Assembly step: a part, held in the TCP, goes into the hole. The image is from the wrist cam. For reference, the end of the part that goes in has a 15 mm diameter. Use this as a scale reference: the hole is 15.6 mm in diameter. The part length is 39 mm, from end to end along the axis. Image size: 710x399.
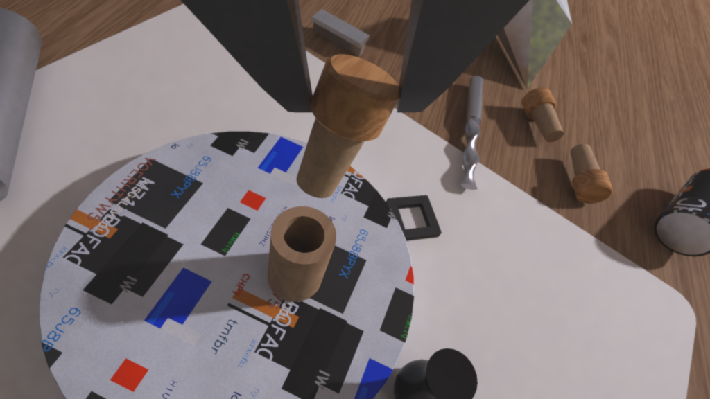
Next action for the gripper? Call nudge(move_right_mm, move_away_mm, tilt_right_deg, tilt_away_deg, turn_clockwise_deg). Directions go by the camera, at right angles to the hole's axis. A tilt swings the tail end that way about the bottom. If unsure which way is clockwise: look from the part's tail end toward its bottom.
nudge(-0.1, -0.1, -10, -16, 0)

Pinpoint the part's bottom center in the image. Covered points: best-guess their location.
(315, 184)

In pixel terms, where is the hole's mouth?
(304, 234)

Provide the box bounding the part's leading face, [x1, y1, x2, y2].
[296, 170, 334, 198]

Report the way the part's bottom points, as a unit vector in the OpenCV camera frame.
[-0.39, 0.70, 0.60]

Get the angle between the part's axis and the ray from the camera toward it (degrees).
53°

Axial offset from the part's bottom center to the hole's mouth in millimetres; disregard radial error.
32.7 mm

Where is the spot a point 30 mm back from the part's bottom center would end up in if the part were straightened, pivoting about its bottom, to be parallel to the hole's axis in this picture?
(330, 116)

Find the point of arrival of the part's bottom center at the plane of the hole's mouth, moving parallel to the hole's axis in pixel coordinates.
(304, 233)
